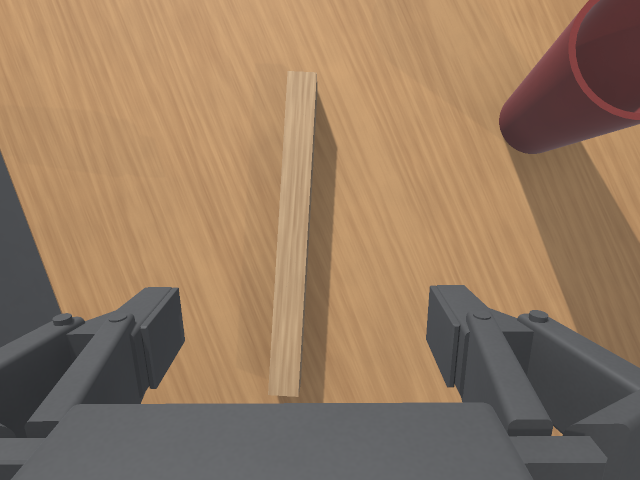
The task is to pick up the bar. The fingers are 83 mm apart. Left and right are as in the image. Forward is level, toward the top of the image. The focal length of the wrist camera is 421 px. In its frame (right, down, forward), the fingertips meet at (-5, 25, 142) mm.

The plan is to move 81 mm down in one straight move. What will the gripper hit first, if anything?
Nothing

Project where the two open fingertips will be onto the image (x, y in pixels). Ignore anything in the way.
(234, 294) and (390, 293)

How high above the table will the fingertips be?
88 mm

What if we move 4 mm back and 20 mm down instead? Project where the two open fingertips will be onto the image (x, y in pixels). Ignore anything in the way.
(200, 319) and (414, 317)

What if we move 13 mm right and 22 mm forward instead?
(221, 249) and (464, 246)

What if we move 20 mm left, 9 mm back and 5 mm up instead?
(116, 345) and (369, 343)

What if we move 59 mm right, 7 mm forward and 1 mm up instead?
(355, 292) and (604, 291)
